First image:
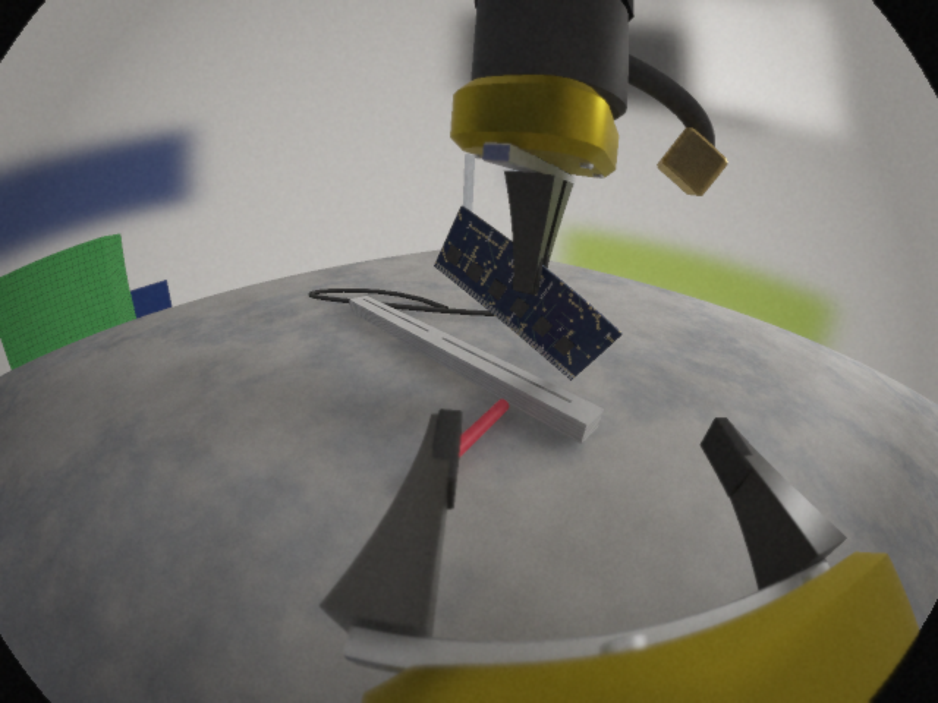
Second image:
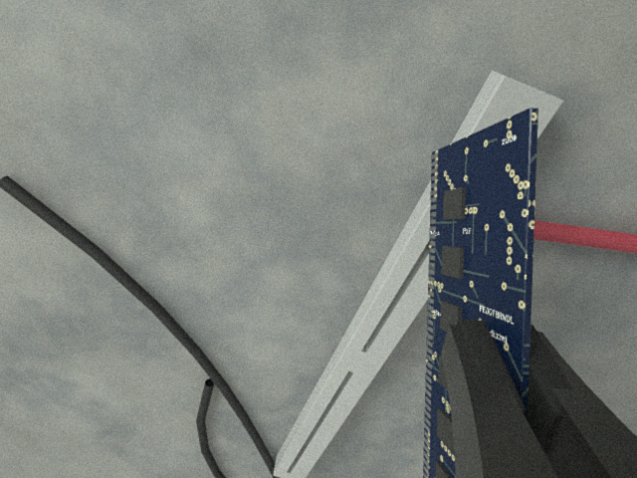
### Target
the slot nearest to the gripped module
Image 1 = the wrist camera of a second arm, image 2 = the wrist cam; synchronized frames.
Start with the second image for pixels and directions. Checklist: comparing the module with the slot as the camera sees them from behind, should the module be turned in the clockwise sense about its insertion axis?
Yes
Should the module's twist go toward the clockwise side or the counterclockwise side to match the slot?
clockwise
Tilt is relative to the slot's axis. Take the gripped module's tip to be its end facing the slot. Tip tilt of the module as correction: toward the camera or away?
As correction, the tip should be tilted 25° toward the camera.
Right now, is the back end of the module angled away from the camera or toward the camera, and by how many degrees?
Toward the camera, 25 degrees
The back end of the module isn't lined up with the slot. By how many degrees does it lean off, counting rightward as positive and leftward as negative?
+21°
